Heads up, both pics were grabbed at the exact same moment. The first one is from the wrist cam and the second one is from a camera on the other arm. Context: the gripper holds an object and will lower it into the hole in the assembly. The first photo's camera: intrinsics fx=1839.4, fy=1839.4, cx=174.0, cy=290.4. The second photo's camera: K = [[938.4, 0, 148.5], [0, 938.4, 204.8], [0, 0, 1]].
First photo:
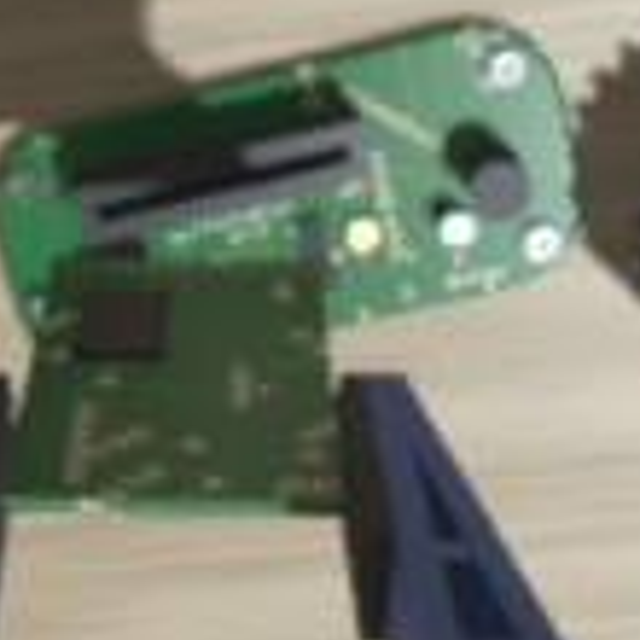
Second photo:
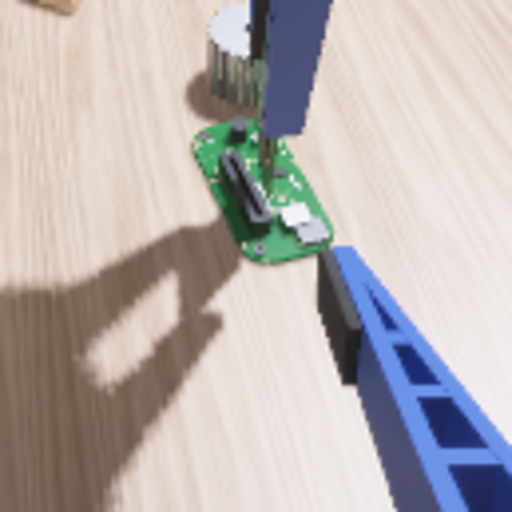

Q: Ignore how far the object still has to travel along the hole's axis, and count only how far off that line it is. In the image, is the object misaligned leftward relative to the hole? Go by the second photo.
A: No
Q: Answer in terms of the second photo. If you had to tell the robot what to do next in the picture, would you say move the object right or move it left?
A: I'd say move it left.
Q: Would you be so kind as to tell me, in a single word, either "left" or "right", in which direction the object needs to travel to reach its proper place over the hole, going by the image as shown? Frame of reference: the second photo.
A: left
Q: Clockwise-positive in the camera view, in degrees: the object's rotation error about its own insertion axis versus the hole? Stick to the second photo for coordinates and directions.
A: 15°
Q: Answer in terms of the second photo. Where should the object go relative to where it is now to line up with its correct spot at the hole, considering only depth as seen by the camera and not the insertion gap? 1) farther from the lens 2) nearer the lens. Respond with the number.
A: 1
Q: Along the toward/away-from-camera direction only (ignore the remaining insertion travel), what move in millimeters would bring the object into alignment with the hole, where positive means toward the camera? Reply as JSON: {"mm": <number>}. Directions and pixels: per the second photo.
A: {"mm": -2.9}
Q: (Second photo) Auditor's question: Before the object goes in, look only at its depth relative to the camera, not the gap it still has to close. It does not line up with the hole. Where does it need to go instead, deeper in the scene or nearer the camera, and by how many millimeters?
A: Deeper in the scene, 2.9 mm
